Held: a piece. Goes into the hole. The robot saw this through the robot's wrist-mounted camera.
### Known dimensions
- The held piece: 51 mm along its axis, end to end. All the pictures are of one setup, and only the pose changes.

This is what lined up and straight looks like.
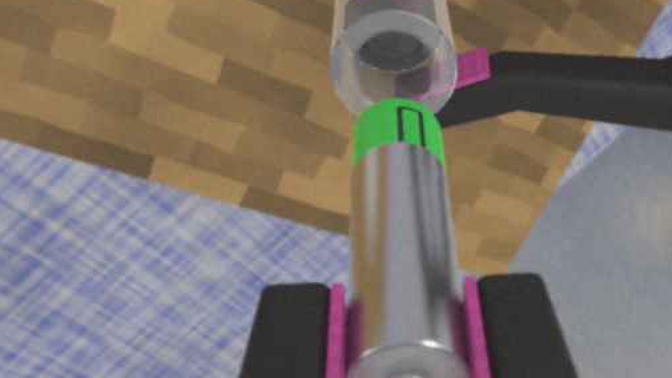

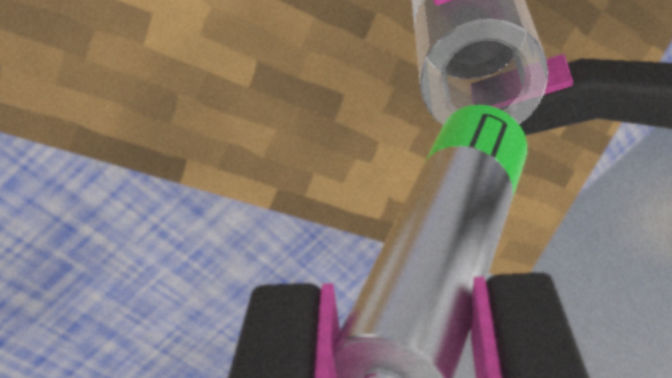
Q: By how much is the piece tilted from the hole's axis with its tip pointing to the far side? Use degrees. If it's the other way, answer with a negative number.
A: 5

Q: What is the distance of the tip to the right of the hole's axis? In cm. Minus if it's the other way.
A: -0.23

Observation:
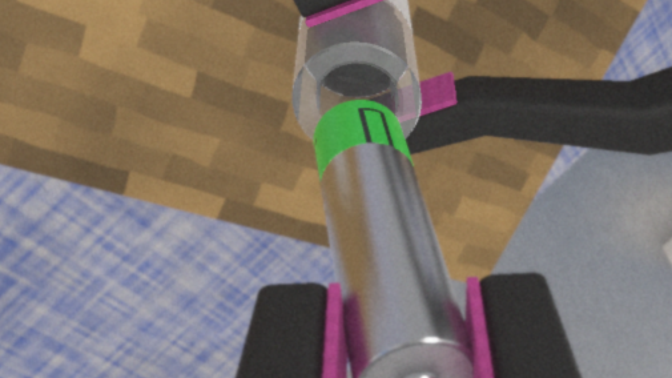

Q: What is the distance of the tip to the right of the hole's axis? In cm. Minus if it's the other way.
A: -0.01

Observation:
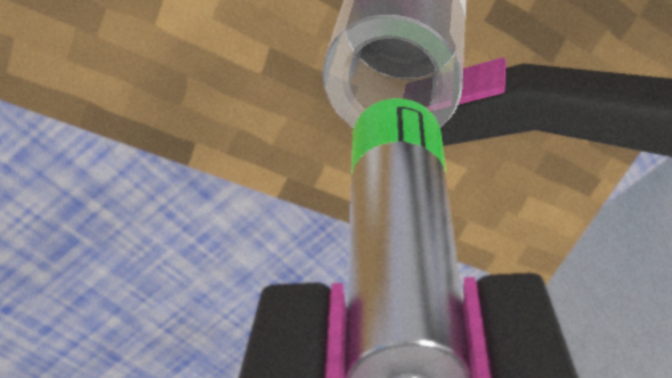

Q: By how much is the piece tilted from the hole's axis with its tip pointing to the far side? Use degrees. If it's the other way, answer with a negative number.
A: 2

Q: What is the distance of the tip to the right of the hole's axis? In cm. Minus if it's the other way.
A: 0.22
